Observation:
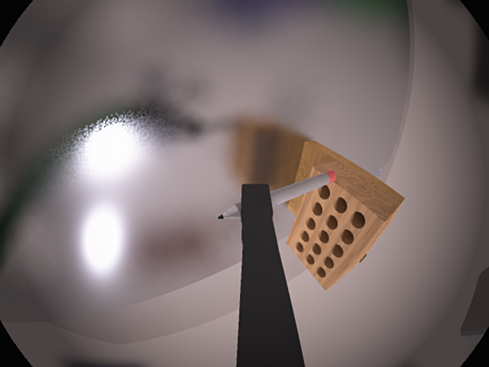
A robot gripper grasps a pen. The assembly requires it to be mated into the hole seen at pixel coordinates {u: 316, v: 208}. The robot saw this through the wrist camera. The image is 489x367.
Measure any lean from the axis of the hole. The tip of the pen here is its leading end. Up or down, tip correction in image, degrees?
Down 3.5°
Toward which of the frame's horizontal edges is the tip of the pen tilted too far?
Toward the top edge
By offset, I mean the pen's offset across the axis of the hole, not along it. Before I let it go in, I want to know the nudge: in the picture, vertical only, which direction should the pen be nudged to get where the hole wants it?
Down
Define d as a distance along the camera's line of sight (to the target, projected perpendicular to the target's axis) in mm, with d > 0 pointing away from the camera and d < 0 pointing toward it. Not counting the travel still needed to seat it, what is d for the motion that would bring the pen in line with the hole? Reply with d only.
30.4
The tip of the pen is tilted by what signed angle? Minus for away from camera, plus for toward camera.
+3.9°
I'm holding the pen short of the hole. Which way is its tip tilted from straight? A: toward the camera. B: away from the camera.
A
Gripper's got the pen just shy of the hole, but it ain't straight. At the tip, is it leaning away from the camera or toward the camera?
Toward
